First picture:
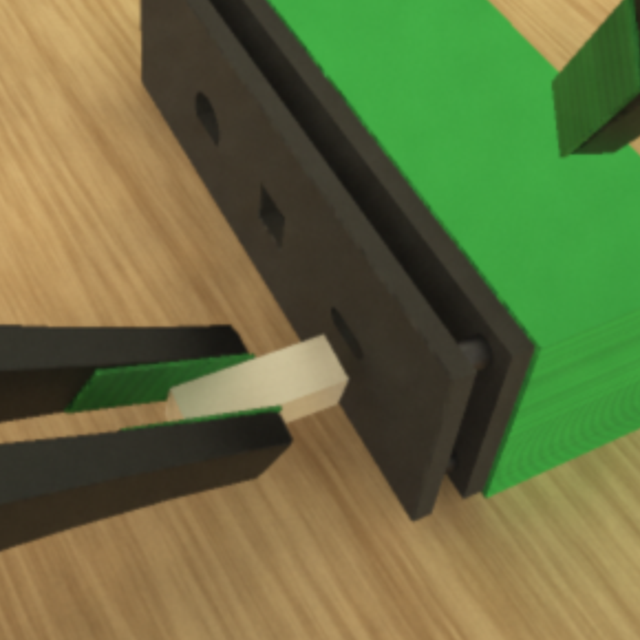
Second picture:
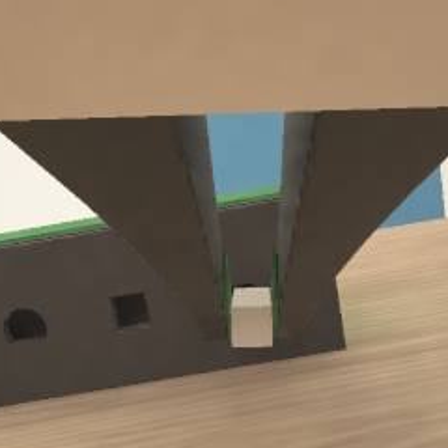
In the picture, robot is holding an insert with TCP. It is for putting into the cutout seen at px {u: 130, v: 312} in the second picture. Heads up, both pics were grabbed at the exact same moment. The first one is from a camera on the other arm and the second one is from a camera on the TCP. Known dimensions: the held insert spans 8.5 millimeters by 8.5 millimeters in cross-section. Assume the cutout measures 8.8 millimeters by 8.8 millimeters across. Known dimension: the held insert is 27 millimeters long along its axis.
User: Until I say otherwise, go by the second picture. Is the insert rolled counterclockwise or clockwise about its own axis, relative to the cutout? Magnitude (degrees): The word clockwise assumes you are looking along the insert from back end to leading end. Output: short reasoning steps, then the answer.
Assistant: Across its leading end, its midline runs from [235, 305] to [269, 304]
Matched to the cutout, that would run from [235, 307] to [269, 301]
So it's rolled about 8° clockwise
=> 8 degrees clockwise

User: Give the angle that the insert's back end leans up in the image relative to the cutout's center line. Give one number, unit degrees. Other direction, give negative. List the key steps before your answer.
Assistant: Leading end at [252, 304]
20 mm back along its center line: [252, 320]
If it were straight, that would be at [252, 324]
The difference has a component of 4.1 px up in the image
At about 4.43 px/mm, that's 4.1 / 4.43 = 0.9 mm
Its back end leans asin(0.9 / 20) = 3° that way, so its leading end points down in the image
=> +3

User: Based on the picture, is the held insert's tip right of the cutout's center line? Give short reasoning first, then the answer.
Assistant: Leading end at [252, 304], cutout at [130, 312]
Gap along the axis ≈ 4.8 mm
Pushed straight in, it lands at [252, 300]
Its miss has a component of 122.5 px right
Scale that way ≈ 3.93 px/mm
Offset = 122.5 / 3.93 = 31.2 mm
=> yes

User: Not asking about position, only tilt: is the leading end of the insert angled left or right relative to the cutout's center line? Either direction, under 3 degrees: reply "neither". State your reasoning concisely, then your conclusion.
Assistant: Leading end at [252, 304]
20 mm back along its center line: [252, 320]
If it were straight, that would be at [252, 324]
The difference has a component of 0.8 px left
At about 4.57 px/mm, that's 0.8 / 4.57 = 0.2 mm
Its back end leans asin(0.2 / 20) = 1° that way, so its leading end points right
=> neither

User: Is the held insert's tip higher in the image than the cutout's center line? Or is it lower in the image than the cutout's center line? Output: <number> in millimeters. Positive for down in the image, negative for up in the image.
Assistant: -2.9
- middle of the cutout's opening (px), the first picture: [271, 217]
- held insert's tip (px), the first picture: [330, 369]
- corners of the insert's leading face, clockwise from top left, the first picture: [323, 334], [348, 379], [337, 403], [313, 359]
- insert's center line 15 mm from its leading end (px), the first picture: [248, 399]
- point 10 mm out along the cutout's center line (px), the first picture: [220, 234]
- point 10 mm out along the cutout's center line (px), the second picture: [123, 321]
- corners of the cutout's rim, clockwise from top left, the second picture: [109, 298], [143, 292], [150, 325], [116, 331]
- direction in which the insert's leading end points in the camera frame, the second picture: [0.00, -0.17, 0.99]
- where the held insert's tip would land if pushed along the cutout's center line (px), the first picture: [356, 359]

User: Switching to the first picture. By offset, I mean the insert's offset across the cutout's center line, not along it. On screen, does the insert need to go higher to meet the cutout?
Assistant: Yes

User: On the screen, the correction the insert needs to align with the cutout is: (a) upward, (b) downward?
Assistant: (a) upward

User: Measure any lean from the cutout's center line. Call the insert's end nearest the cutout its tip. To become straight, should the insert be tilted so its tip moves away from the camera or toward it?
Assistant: It should be tilted so its tip moves toward the camera.

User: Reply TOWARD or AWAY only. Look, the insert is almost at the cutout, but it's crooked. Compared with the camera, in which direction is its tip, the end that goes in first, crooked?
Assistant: AWAY
